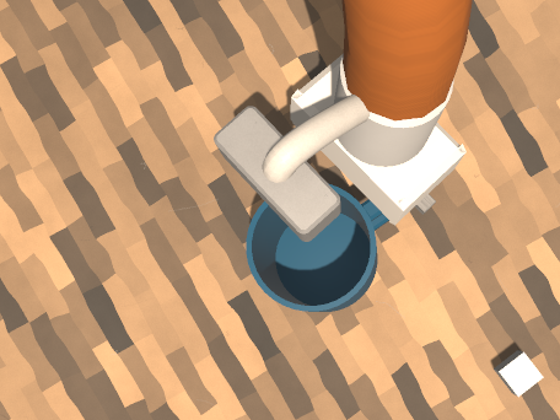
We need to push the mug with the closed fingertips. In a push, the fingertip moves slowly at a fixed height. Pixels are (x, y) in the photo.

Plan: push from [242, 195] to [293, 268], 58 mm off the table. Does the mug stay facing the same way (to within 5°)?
No
